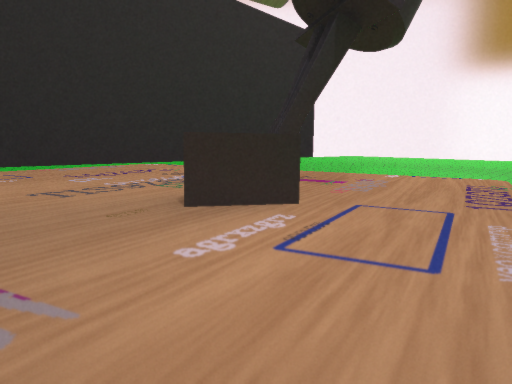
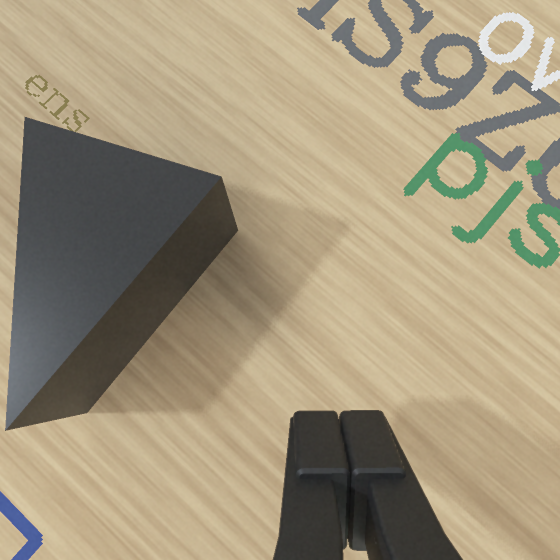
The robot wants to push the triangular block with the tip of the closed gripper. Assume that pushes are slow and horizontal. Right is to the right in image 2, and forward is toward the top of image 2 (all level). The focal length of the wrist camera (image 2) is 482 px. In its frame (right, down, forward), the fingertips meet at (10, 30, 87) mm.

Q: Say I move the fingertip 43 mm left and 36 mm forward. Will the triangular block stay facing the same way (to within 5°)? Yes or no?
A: Yes
